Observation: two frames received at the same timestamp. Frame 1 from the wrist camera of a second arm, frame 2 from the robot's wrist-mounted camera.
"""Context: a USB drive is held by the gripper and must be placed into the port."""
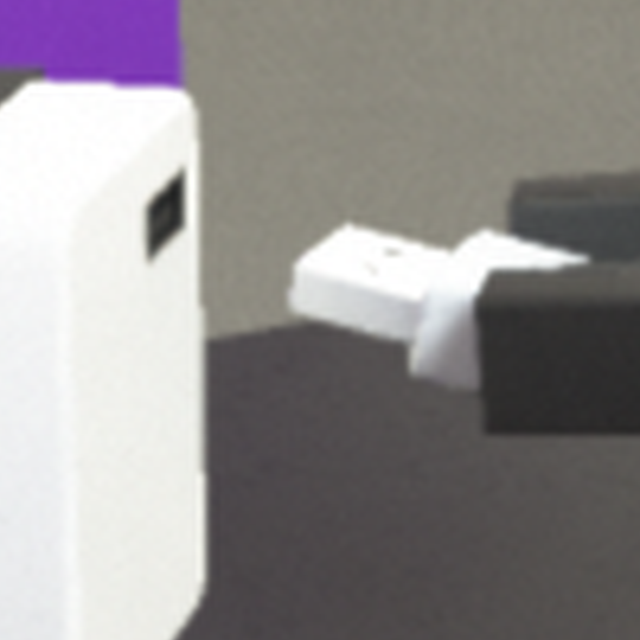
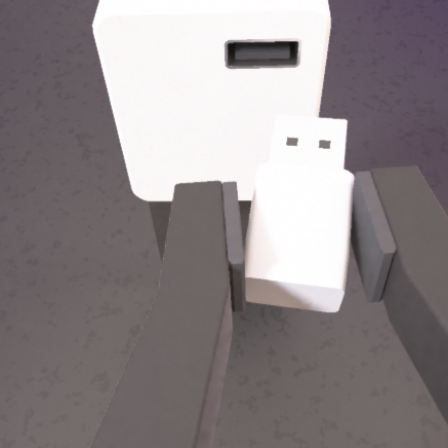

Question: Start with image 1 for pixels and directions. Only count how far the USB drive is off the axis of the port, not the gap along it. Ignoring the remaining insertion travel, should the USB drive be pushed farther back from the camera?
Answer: No.
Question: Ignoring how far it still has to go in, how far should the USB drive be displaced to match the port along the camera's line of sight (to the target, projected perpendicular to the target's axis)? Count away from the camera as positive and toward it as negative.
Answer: -10 mm
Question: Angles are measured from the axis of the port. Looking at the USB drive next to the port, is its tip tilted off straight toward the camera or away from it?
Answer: Its tip is tilted off away from the camera.
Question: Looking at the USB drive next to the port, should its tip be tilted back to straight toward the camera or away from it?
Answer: Its tip should be tilted back toward the camera.
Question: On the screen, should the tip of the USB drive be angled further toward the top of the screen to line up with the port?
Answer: No
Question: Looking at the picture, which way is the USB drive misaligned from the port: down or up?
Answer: Down
